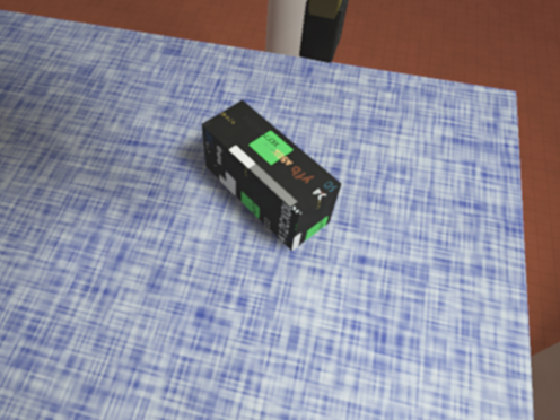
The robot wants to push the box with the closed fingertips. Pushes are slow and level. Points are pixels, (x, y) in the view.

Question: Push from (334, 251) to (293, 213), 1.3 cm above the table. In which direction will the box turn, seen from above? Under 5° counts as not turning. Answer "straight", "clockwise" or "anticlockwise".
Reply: straight
